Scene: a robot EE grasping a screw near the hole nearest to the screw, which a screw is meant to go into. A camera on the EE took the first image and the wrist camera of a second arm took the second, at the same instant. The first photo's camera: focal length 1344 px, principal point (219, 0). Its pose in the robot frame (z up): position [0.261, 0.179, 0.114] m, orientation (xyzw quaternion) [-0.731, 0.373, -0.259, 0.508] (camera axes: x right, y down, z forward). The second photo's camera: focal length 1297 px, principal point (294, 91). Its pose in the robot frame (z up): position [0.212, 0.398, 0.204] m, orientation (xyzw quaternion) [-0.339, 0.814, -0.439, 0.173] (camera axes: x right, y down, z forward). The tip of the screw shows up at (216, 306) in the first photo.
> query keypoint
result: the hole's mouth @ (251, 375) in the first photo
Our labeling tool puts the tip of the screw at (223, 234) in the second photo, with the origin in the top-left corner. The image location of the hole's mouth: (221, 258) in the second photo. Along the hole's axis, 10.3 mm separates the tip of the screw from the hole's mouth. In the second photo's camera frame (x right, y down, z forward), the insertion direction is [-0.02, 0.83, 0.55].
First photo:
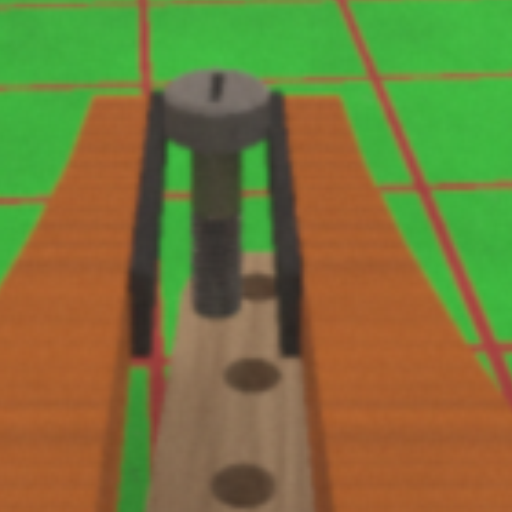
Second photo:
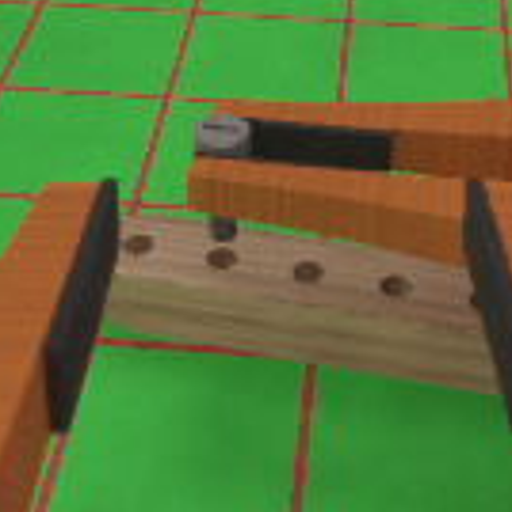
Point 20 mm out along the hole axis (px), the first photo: (253, 227)
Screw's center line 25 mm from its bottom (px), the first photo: (216, 109)
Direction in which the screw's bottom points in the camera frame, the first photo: [0.00, 0.94, 0.35]
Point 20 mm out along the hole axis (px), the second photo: (220, 186)
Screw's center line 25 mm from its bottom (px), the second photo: (221, 138)
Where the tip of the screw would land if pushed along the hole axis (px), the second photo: (223, 271)
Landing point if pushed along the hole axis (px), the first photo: (216, 381)
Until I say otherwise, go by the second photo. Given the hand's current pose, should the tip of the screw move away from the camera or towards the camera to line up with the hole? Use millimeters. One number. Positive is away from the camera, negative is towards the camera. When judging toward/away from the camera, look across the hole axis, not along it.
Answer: 4.3
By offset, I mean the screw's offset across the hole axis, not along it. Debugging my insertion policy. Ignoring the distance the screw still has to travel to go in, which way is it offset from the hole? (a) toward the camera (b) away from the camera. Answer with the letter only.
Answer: a
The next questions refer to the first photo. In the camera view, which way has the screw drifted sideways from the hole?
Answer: To the left
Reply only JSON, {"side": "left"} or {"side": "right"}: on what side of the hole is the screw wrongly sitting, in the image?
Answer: {"side": "left"}
